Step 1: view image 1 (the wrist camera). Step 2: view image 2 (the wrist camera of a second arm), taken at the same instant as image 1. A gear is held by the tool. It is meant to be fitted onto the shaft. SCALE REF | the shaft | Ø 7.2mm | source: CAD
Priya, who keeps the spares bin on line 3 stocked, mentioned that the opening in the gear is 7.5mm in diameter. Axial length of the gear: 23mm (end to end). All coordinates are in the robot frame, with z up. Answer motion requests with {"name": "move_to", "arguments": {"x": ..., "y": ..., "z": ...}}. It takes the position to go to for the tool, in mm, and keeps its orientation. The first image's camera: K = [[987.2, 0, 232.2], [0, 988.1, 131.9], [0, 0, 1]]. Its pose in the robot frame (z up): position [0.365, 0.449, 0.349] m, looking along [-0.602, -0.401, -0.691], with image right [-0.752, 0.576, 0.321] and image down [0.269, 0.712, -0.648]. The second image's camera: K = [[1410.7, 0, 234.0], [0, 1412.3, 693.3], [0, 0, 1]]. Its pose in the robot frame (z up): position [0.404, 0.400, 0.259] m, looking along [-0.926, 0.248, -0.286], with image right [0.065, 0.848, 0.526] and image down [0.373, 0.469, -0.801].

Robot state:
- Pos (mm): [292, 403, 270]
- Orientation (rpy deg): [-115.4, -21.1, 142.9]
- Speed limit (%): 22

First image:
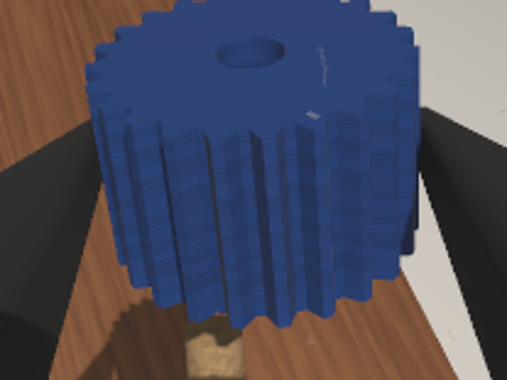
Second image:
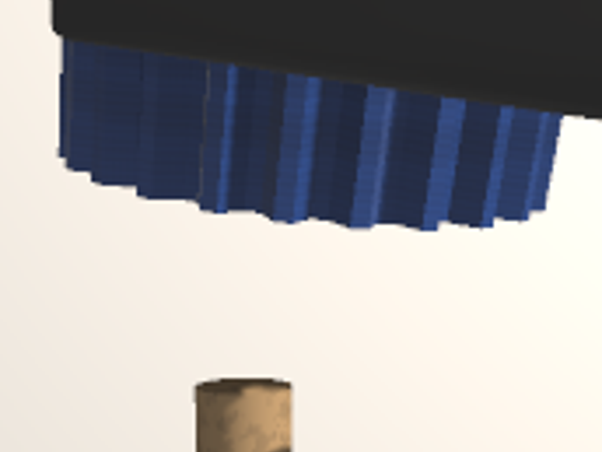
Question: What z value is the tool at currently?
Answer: 270 mm
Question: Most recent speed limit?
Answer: 22%
